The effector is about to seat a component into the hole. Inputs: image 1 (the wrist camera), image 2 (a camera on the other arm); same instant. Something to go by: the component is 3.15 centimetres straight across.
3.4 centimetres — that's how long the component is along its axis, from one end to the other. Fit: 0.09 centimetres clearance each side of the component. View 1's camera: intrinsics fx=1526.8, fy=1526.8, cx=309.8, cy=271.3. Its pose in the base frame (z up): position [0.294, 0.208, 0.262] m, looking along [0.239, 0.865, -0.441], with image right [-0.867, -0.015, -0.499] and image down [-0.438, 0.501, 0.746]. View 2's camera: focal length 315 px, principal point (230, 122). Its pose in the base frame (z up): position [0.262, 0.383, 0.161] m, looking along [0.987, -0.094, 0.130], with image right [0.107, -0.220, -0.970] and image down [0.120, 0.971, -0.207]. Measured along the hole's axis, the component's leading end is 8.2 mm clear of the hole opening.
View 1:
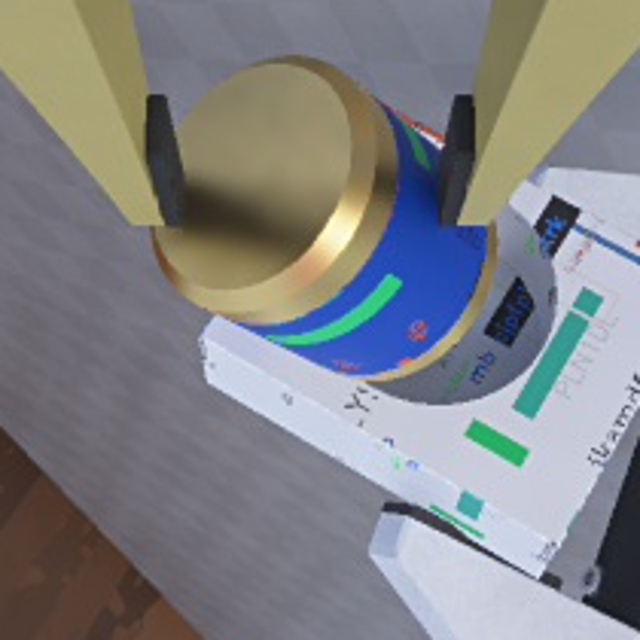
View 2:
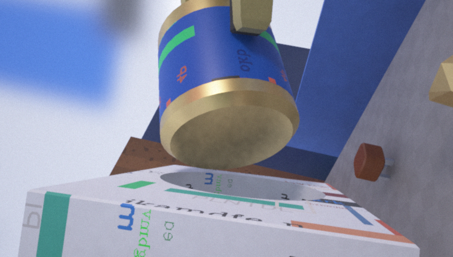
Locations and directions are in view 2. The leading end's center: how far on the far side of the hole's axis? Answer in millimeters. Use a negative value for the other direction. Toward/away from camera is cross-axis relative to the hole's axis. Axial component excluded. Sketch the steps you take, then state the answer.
View 2: leading end at (232, 142), hole at (241, 183)
View 1: leading end at (395, 268), hole at (434, 288)
Let g be the gap along the axis, d the offset away from view 2's camera, and s the offset to the right in view 2
s ≈ -2.9 mm
In view 2 it looks 8.7 mm out along the axis: 0.99 g + 0.12 d = 8.7
In view 1 it looks -5.5 mm across the axis (right is positive): -0.97 d + 0.23 s = -5.5
Solving: g = 8.2 mm, d = 5.0 mm
=> 5.0

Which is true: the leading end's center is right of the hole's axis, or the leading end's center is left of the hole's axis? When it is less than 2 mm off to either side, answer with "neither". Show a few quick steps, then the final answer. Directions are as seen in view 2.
Leading end at (232, 142), hole at (241, 183)
Gap along the axis ≈ 8.2 mm
Pushed straight in, it lands at (228, 179)
Its miss has a component of 13.7 px left
Scale that way ≈ 4.66 px/mm
Offset = 13.7 / 4.66 = 2.9 mm
=> left

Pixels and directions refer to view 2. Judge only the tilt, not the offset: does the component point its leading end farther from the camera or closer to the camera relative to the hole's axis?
closer

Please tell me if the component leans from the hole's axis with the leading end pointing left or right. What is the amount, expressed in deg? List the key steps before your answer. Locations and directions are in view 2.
Leading end at (232, 142)
30 mm back along its center line: (216, 48)
If it were straight, that would be at (246, 12)
The difference has a component of 29.1 px left
At about 3.95 px/mm, that's 29.1 / 3.95 = 7.4 mm
Its rear end leans asin(7.4 / 30) = 14° that way, so its leading end points right
=> right, 14 degrees
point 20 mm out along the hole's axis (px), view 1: (446, 226)
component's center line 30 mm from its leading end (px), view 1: (266, 186)
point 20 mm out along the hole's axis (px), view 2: (251, 87)
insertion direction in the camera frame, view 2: [-0.11, 0.99, -0.06]
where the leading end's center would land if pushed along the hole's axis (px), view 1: (392, 292)

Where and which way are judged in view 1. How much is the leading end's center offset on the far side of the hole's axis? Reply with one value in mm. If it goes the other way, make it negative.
-1.6
